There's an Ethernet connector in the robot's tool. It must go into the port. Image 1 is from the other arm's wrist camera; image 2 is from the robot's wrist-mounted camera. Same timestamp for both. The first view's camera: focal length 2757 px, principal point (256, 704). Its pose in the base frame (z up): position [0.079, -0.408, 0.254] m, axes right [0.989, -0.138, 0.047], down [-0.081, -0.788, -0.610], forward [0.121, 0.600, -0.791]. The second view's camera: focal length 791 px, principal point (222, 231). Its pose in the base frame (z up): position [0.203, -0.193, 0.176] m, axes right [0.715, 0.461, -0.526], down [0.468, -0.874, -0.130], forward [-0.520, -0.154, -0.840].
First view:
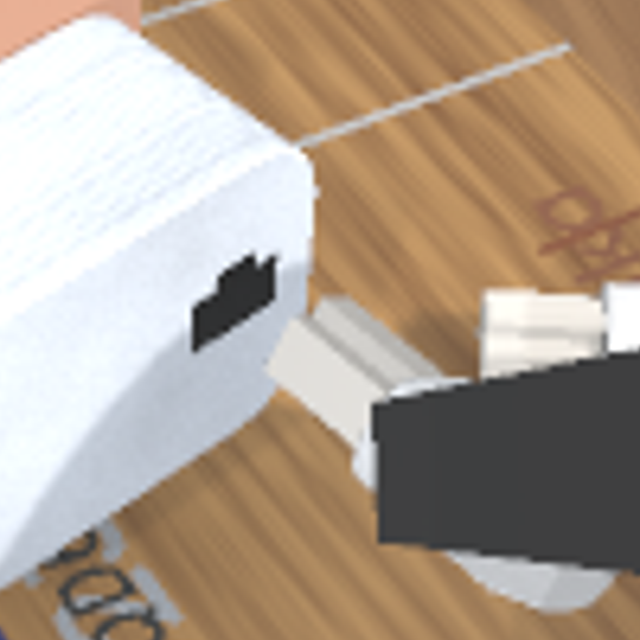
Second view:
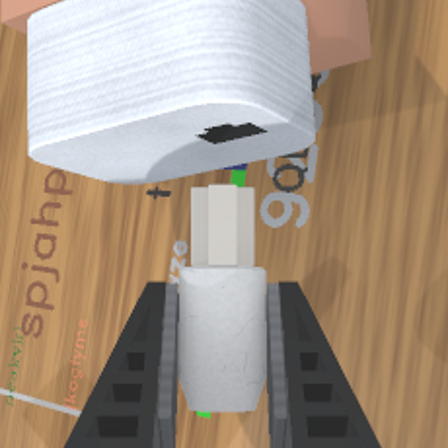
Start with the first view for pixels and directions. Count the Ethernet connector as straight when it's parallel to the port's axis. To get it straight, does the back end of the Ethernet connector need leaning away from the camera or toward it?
Away from the camera
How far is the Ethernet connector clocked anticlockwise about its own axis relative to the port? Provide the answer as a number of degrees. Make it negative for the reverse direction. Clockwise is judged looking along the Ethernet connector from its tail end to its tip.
-32
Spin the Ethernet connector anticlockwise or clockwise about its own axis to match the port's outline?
anticlockwise
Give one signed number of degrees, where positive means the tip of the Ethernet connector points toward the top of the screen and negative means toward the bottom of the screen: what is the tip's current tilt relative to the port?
2
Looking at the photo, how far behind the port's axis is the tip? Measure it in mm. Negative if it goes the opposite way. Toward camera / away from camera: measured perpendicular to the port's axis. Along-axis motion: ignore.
-3
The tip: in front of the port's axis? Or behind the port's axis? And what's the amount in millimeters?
in front, 3 mm
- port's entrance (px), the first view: (234, 303)
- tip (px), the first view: (311, 342)
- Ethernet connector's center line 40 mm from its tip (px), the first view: (586, 570)
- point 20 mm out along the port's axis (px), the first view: (368, 406)
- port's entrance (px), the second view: (231, 133)
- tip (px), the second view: (222, 190)
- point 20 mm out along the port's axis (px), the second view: (237, 234)
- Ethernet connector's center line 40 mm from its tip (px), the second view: (222, 407)
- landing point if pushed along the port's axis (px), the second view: (219, 130)
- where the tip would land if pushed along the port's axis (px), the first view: (231, 282)
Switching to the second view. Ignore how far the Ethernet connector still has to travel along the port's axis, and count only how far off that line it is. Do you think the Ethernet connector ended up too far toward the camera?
Yes
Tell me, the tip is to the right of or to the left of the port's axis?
left
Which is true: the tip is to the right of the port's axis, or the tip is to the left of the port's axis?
left
